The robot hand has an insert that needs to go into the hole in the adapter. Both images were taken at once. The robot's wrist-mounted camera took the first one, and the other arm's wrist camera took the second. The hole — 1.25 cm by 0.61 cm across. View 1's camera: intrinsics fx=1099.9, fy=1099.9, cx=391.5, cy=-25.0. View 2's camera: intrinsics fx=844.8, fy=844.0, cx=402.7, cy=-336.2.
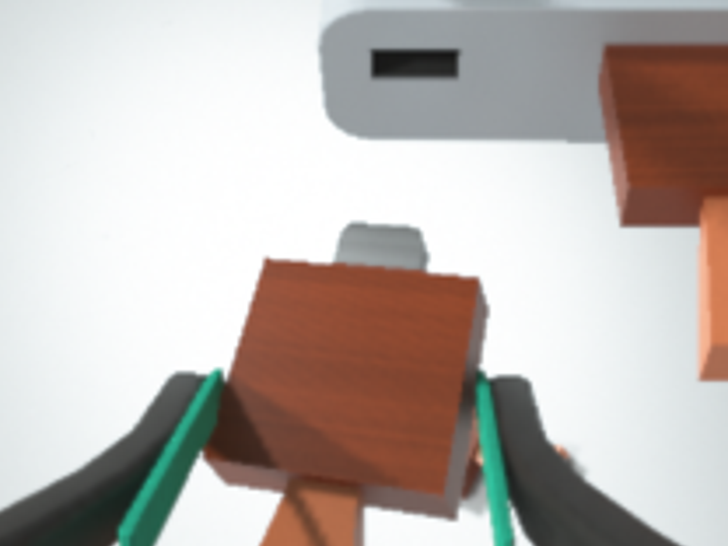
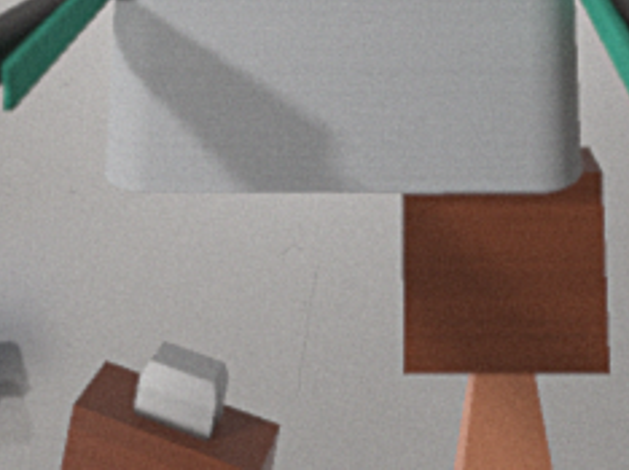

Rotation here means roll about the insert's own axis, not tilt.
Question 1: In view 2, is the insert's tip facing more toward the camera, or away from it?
Toward
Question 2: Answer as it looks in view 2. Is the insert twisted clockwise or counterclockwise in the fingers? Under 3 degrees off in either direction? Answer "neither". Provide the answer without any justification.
Clockwise
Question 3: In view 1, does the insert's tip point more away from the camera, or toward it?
Away
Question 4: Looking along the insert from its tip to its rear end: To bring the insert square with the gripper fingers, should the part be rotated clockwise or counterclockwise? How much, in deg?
10.7 degrees counterclockwise
